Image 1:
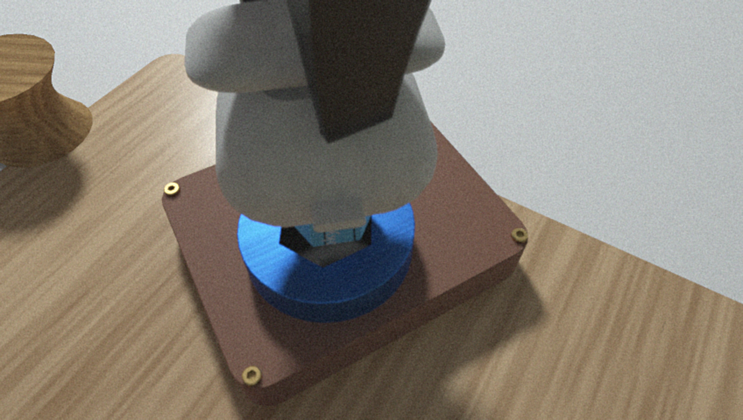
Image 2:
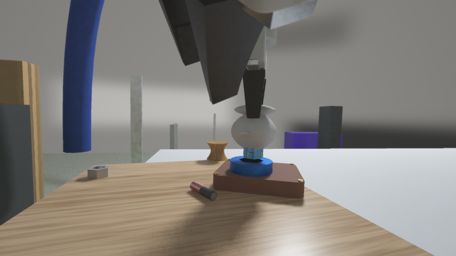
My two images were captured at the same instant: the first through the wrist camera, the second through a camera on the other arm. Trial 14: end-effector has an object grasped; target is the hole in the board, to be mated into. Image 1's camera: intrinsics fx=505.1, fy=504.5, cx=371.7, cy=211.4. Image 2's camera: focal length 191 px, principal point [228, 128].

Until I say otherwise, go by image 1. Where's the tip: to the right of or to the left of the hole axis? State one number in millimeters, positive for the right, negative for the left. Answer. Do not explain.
2.0

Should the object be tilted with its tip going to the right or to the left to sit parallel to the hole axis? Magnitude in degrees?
right, 0.6°

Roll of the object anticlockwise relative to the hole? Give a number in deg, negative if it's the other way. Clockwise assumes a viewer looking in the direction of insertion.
-19.4

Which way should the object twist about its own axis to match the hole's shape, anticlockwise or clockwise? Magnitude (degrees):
anticlockwise, 19.4°

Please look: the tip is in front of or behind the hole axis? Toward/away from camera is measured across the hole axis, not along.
behind
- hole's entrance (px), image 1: [326, 222]
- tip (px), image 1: [331, 211]
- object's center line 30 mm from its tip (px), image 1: [325, 150]
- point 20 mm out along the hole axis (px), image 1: [321, 185]
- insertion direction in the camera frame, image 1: [0.00, 0.59, 0.81]
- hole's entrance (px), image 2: [251, 160]
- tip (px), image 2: [252, 157]
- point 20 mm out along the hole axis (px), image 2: [251, 146]
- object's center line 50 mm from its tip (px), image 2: [254, 122]
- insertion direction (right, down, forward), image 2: [-0.02, 1.00, 0.06]
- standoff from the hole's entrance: 4.4 mm
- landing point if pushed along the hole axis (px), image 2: [252, 160]
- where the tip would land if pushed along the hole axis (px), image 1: [332, 219]

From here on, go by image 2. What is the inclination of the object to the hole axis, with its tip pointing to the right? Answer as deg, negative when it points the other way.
-0.5
